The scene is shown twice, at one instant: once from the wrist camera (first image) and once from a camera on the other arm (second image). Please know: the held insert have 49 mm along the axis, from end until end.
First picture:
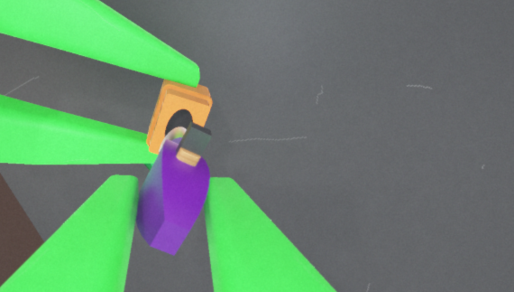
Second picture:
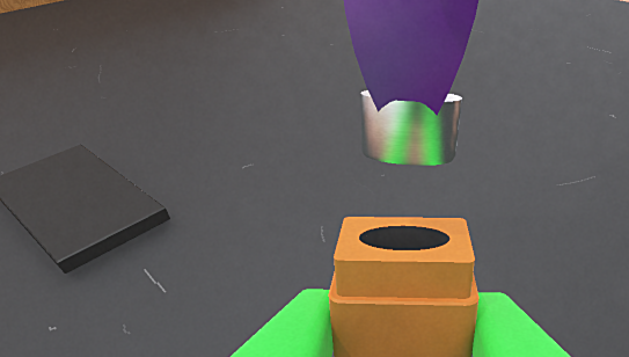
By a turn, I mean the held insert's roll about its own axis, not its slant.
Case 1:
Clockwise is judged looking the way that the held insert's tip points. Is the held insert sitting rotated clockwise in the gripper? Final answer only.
yes

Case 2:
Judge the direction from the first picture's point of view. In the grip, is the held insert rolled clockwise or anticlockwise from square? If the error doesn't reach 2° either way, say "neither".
clockwise

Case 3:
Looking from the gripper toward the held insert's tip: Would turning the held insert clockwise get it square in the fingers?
no
